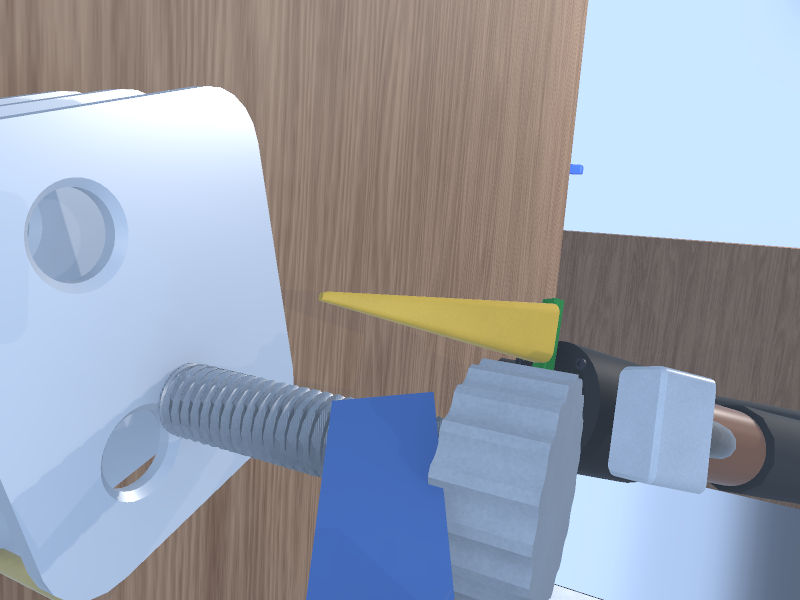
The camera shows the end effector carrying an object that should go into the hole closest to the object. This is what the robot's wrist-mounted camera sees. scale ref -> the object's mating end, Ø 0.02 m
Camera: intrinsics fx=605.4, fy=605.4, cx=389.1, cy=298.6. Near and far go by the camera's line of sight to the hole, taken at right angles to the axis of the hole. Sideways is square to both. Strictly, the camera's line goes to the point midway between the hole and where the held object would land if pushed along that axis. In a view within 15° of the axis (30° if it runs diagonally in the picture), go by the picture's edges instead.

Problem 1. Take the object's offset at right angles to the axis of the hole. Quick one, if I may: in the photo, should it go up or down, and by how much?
Down, 15.7 mm
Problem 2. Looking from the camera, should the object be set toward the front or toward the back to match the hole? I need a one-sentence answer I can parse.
It should be set toward the front.
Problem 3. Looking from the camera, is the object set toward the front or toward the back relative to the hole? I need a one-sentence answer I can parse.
It is set toward the back.
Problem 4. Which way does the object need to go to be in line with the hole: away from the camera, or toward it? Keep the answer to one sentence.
It needs to go toward the camera.
